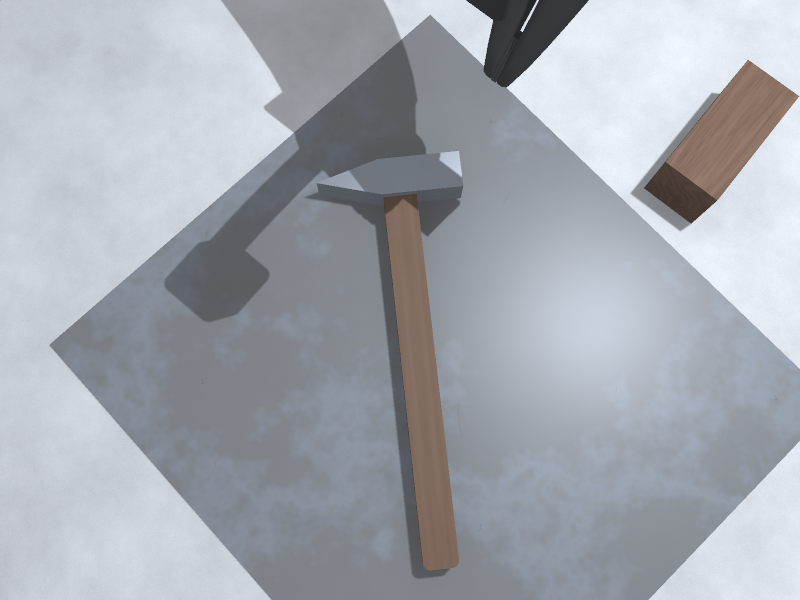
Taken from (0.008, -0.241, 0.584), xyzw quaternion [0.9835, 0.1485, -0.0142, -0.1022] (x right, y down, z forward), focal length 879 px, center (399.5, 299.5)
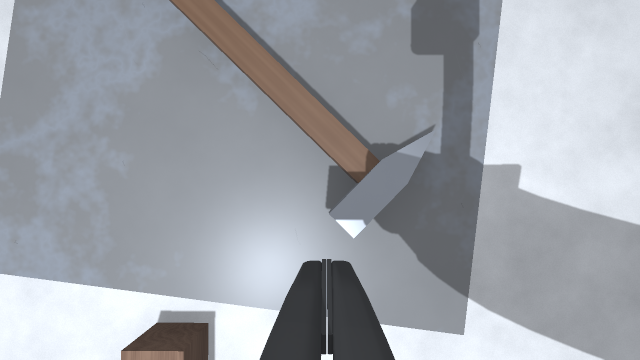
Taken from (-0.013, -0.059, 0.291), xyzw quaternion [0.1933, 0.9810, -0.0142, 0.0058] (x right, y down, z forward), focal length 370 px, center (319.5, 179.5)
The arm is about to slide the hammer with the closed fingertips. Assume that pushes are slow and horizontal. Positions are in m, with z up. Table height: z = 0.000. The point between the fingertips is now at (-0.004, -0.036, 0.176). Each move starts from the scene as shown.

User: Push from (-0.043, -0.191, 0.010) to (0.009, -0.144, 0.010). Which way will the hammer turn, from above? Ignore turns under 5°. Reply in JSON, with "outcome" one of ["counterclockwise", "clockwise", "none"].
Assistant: {"outcome": "counterclockwise"}

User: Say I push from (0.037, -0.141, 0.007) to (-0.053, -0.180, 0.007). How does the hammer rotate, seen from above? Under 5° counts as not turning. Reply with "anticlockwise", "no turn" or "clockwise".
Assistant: clockwise

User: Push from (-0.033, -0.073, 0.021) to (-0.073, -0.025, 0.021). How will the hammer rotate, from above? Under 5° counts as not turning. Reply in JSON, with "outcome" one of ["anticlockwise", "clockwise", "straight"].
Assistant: {"outcome": "straight"}

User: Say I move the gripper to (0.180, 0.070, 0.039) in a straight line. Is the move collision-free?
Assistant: No.

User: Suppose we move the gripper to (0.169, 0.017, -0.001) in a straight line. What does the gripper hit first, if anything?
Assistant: The block

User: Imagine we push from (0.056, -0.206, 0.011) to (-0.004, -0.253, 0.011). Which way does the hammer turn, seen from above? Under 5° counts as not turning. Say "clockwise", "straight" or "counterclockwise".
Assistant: clockwise

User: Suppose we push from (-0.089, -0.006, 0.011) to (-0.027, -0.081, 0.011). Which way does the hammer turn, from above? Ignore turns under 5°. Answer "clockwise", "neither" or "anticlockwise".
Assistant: neither

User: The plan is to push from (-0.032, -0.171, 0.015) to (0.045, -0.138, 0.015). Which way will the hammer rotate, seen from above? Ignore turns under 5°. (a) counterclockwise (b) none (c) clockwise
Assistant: a

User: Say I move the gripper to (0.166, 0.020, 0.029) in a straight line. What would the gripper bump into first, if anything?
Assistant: The block
